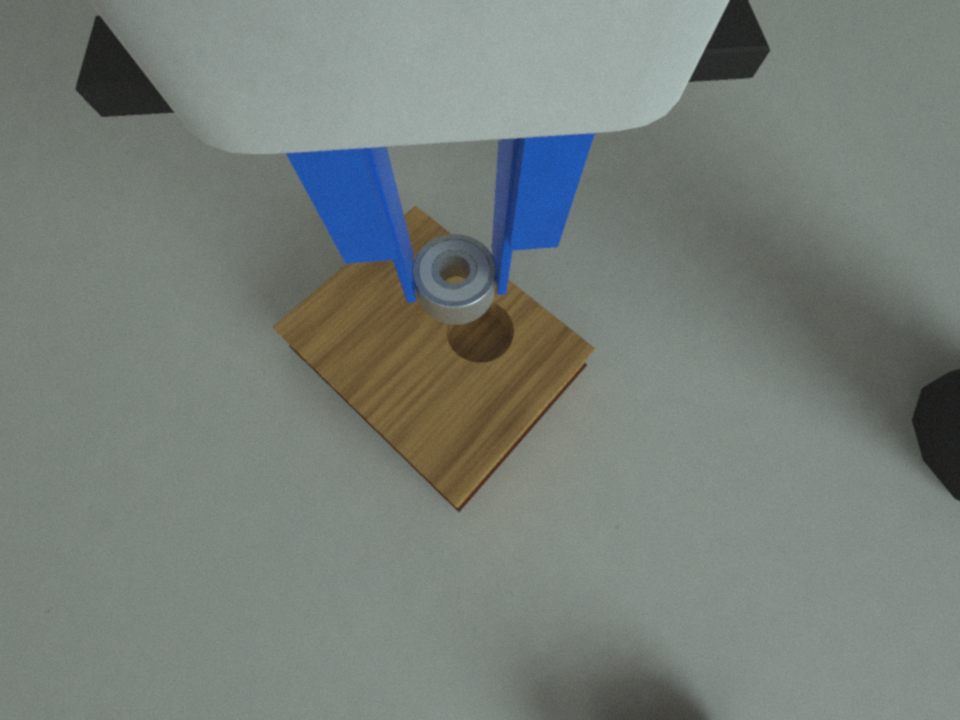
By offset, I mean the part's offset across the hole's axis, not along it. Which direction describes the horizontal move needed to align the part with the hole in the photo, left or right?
Right

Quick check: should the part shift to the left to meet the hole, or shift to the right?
It should shift to the right.

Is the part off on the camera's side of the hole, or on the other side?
the other side

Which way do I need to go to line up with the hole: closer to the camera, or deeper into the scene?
Closer to the camera.
